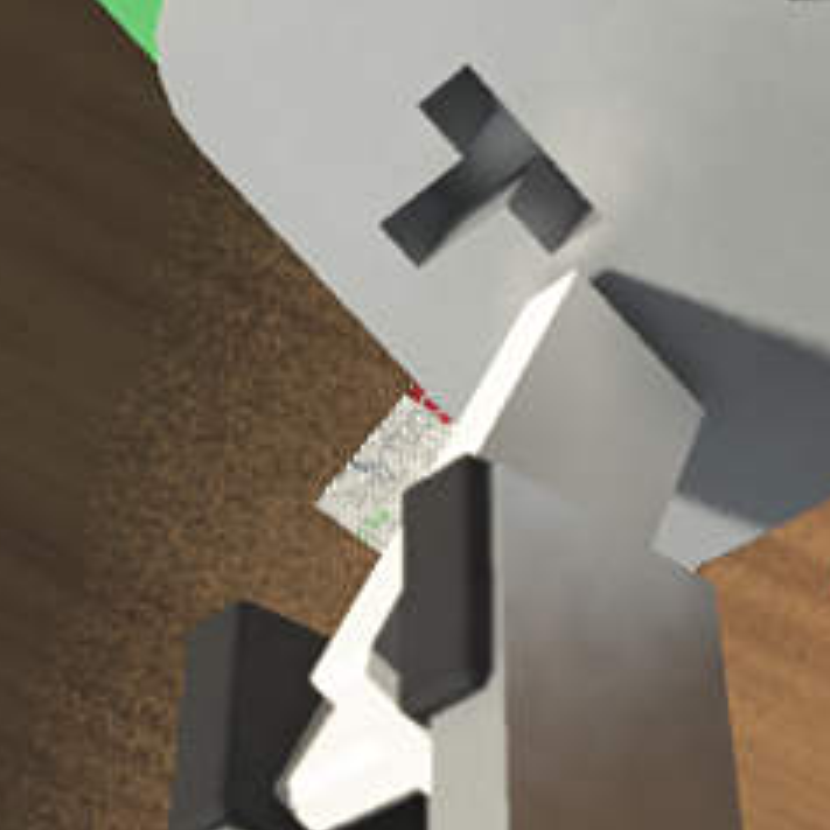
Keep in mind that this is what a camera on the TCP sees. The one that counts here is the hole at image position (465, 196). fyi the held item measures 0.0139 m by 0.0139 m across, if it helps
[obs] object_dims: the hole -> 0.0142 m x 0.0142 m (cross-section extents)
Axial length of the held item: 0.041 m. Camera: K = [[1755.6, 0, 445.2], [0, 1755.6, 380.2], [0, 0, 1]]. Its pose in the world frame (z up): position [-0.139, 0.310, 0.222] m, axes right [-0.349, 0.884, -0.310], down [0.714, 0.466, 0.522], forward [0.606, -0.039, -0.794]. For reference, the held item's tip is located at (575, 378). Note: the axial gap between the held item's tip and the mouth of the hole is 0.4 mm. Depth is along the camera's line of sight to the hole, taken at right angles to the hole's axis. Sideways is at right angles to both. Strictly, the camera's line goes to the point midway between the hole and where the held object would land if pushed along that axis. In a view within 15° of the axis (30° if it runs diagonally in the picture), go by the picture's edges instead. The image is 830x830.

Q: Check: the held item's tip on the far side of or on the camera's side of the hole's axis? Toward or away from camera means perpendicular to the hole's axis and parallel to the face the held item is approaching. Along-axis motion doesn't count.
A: Far side

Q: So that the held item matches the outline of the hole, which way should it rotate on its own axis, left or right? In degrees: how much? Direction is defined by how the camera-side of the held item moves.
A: 0°

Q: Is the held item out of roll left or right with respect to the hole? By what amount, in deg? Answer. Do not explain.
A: 0°

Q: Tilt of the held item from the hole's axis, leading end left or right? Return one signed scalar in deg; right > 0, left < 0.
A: 0

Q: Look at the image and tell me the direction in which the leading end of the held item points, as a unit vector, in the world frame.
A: [-0.04, 0.01, -1.00]

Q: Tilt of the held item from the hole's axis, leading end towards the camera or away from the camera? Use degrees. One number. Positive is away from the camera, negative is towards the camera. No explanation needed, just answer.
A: -2

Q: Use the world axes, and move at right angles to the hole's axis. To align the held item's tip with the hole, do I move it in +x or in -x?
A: -x

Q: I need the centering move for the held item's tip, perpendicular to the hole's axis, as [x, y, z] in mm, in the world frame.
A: [-9.2, -13.0, 0.0]
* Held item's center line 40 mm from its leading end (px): (378, 768)
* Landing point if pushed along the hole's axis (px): (576, 375)
